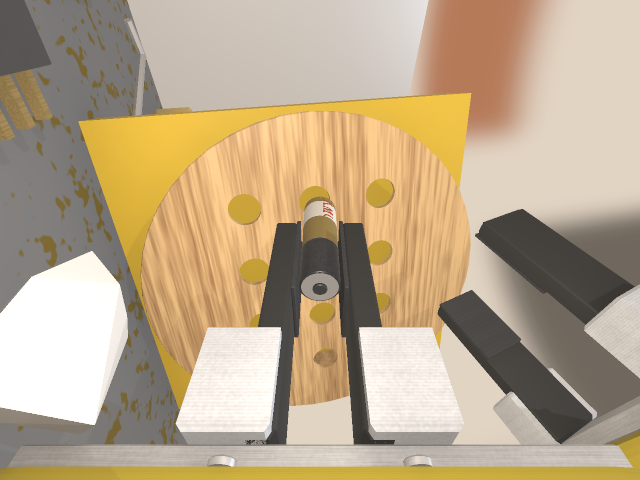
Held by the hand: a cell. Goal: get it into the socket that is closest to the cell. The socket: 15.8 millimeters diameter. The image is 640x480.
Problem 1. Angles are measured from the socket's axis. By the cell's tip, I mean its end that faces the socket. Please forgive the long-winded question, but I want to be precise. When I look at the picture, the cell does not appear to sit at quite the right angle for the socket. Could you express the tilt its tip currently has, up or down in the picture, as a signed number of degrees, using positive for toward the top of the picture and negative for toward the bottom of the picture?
+13°
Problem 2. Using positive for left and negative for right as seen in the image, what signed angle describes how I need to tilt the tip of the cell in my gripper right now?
11°
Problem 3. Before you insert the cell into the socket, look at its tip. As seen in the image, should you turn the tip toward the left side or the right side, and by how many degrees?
The left side, 11 degrees
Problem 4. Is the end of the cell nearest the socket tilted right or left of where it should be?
right
